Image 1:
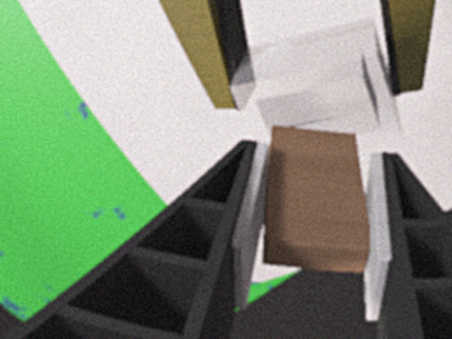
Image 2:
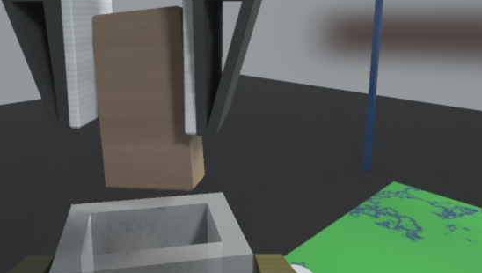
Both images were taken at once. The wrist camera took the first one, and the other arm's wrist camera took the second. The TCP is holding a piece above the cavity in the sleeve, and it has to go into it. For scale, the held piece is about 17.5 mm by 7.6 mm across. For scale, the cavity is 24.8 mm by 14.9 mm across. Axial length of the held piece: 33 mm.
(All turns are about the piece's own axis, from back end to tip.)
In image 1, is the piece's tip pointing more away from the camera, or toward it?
Away
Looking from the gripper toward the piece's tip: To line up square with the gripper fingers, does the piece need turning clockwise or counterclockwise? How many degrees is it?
Counterclockwise, 5°
